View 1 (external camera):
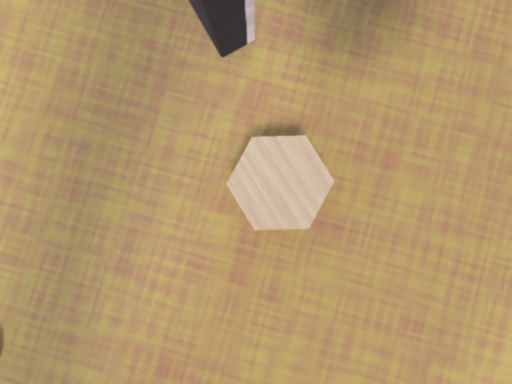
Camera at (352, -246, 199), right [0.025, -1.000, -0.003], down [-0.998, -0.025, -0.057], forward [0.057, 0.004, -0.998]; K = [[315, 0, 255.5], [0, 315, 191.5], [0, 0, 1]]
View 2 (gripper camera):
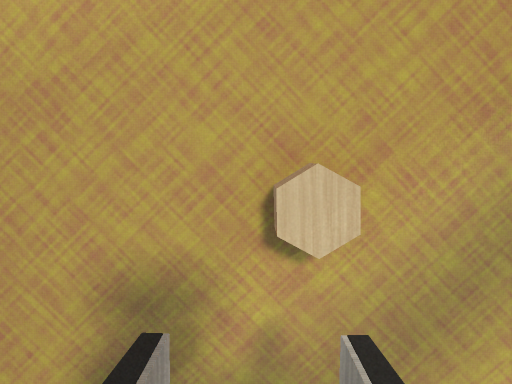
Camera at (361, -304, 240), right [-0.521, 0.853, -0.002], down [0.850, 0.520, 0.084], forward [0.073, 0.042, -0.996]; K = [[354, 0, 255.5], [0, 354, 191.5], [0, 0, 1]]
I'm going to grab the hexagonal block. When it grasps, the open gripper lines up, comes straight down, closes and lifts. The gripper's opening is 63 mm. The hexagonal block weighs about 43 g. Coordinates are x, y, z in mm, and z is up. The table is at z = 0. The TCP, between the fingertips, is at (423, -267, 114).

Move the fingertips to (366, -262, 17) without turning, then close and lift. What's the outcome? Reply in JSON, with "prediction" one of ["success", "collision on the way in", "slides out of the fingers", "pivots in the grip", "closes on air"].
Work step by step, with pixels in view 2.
Open fingertips: (259, 202) and (358, 203)
Their height above the table: 17 mm
Way in: clear.
The fingers overlap it by 18 mm from their tips.
Width at the pads: 48 mm
Once gripped, the pads press on it head-on.
Weight: about 43 g
Center of mass: (313, 208), 3 mm horizontally from the middle of where it's gripped
The pads can hold that.
Answer: {"prediction": "success"}

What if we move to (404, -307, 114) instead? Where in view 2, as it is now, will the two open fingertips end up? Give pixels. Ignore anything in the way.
(99, 260) and (273, 262)

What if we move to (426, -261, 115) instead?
(177, 371) and (347, 373)
